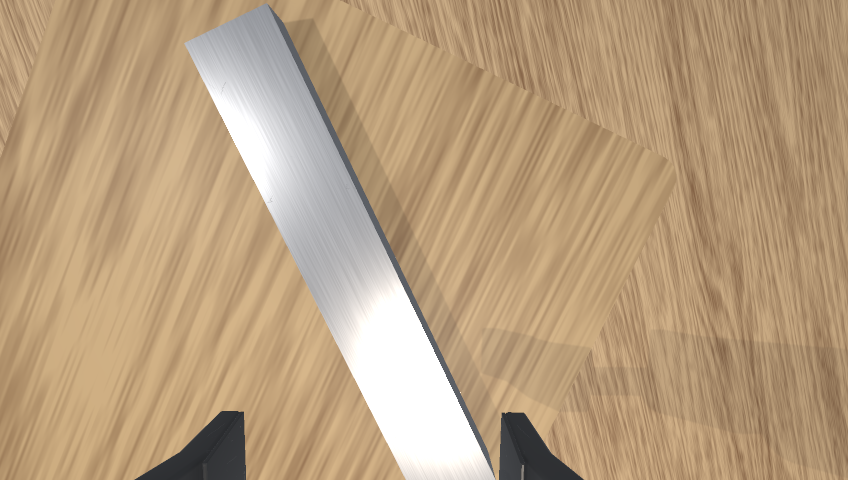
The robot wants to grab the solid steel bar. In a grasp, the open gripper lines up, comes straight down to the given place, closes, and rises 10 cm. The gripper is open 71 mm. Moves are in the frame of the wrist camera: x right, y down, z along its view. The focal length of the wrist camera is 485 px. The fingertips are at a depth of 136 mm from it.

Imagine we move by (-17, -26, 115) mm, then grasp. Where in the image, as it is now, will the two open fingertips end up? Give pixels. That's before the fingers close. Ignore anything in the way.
(293, 302) and (431, 303)

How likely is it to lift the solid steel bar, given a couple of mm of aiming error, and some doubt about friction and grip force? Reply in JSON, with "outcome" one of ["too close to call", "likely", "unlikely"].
{"outcome": "unlikely"}
